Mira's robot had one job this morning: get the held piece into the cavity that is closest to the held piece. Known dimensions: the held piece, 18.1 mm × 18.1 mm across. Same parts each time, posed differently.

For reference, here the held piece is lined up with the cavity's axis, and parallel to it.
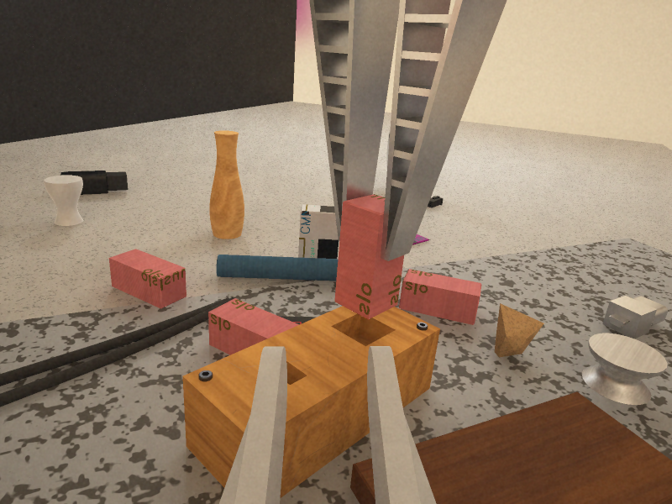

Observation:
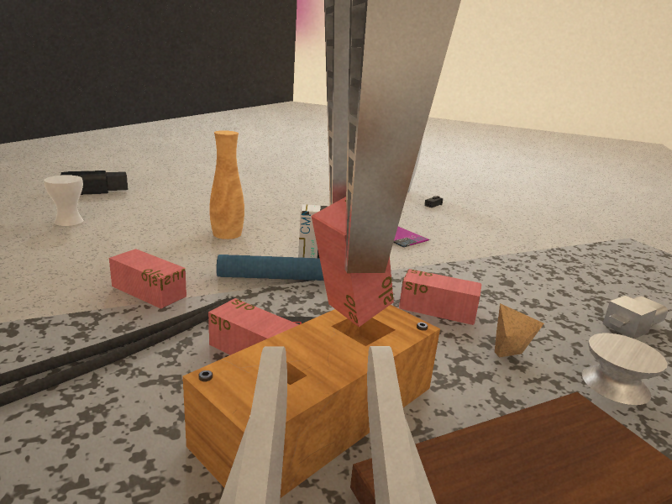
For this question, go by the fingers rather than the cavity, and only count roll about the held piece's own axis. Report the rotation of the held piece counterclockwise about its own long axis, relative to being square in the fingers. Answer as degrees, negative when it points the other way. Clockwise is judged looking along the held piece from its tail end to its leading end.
27
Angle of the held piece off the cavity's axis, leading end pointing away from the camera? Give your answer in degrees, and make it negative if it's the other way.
16
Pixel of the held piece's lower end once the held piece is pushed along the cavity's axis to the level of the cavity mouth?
(357, 335)
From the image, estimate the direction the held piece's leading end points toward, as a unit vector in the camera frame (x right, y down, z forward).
[0.14, 0.80, 0.59]
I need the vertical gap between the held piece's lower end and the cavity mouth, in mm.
14.3 mm

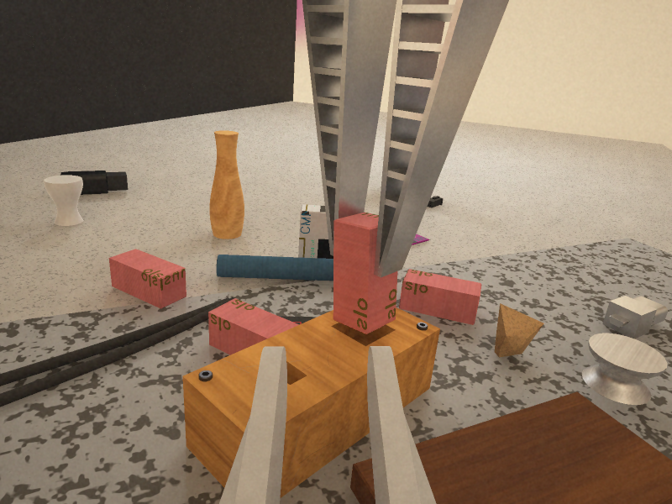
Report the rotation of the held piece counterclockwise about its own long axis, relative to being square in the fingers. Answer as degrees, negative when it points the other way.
0
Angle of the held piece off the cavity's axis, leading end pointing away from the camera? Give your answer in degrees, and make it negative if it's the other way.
-4
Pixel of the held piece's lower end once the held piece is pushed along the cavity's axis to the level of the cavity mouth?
(363, 328)
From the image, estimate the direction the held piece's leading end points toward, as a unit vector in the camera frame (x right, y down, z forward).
[-0.01, 0.95, 0.30]
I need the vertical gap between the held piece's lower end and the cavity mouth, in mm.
3.5 mm
